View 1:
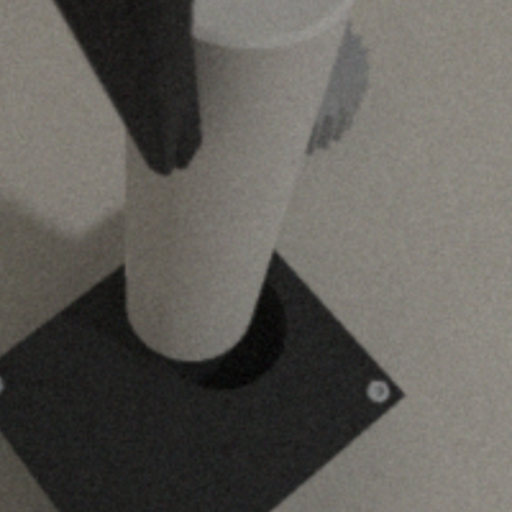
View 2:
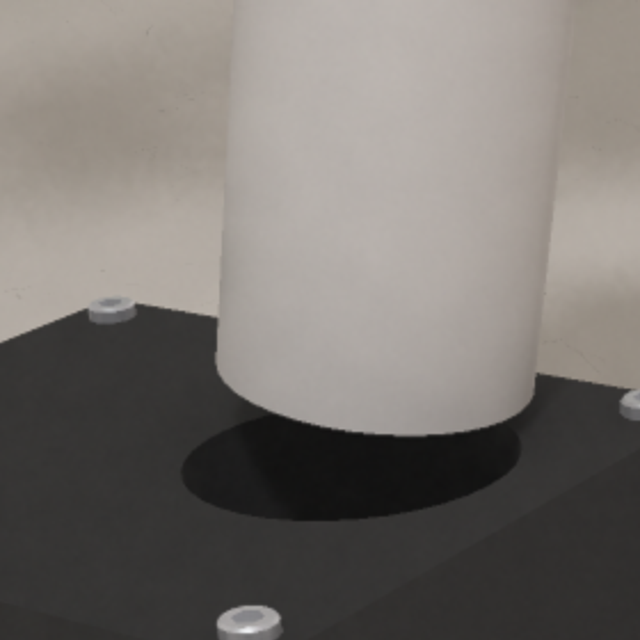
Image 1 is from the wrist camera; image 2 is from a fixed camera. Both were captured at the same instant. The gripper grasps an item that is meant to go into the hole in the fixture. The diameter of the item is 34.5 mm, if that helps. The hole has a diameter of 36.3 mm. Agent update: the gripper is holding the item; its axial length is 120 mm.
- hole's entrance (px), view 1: (221, 325)
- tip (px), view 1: (189, 301)
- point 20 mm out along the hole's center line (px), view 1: (223, 304)
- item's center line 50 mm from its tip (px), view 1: (204, 205)
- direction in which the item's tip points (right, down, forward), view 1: [-0.06, 0.45, 0.89]
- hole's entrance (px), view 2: (351, 457)
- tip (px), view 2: (376, 373)
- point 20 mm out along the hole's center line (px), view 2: (334, 273)
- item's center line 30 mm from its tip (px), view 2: (397, 98)
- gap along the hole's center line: 5.9 mm
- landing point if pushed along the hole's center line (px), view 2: (380, 424)
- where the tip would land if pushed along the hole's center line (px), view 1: (189, 307)
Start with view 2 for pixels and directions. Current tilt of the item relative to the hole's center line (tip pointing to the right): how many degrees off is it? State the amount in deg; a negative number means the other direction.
-9.1
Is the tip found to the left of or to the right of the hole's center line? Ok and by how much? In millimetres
right, 3.4 mm
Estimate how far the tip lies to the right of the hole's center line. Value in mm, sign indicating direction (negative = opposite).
3.4
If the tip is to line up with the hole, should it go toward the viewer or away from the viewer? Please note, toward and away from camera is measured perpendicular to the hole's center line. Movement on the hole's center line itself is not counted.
toward
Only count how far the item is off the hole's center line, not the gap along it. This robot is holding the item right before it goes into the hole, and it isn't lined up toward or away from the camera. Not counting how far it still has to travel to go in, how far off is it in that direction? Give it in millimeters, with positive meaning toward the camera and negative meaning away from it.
-9.5 mm
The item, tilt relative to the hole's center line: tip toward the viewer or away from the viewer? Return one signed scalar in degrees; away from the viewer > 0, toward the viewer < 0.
2.9
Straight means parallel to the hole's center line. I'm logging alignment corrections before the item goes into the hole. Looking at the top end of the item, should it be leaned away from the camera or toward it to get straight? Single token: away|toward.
away
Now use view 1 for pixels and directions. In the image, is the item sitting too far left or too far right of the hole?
Left
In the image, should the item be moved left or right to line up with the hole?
Right
